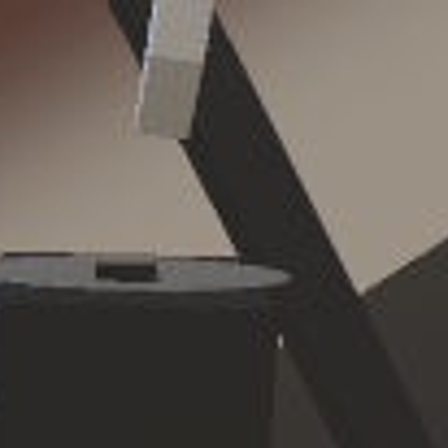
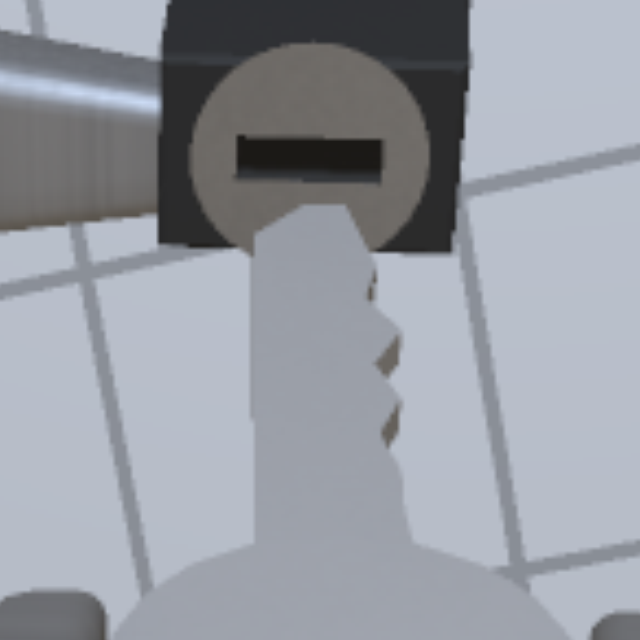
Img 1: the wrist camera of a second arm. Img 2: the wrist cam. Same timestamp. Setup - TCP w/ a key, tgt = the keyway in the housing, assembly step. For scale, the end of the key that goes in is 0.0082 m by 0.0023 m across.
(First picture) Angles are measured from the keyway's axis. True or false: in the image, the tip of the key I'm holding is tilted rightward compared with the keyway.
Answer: False
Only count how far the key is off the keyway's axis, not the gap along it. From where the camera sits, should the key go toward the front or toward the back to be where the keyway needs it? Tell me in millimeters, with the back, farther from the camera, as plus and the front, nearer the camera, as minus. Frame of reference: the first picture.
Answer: -1.1 mm
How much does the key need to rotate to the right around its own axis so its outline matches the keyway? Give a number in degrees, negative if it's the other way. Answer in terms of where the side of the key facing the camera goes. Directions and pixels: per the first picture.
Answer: 0
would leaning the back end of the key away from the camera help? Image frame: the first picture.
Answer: no
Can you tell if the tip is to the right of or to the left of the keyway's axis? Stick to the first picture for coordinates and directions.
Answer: Right
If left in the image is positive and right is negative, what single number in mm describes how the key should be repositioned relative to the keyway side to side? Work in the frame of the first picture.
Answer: +1.2 mm
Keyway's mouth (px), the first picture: (127, 272)
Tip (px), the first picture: (160, 136)
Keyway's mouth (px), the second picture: (309, 159)
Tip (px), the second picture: (323, 222)
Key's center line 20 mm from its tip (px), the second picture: (331, 436)
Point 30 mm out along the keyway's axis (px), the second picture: (294, 419)
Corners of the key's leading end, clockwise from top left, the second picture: (303, 205), (345, 205), (343, 239), (301, 239)
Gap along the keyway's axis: 5.6 mm
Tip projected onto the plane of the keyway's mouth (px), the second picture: (325, 179)
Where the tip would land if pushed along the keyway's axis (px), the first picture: (153, 271)
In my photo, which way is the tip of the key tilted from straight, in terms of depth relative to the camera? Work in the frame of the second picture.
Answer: Toward the camera
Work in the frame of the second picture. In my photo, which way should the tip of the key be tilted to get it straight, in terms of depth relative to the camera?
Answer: Away from the camera
